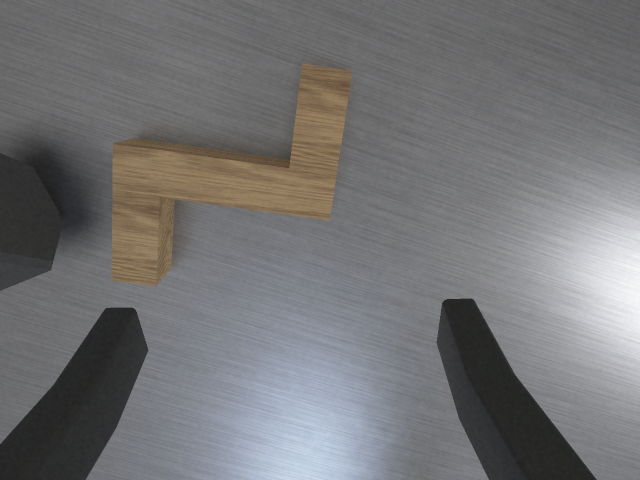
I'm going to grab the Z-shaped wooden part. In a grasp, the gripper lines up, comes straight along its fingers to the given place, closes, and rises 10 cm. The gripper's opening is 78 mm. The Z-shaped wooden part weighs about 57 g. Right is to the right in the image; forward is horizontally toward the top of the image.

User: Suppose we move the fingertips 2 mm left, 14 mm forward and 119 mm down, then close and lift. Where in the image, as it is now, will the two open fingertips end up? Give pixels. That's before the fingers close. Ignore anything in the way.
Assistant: [221, 187] and [379, 183]

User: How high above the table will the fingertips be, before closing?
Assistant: 5 mm

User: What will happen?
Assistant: A finger hits the Z-shaped wooden part on the way in.
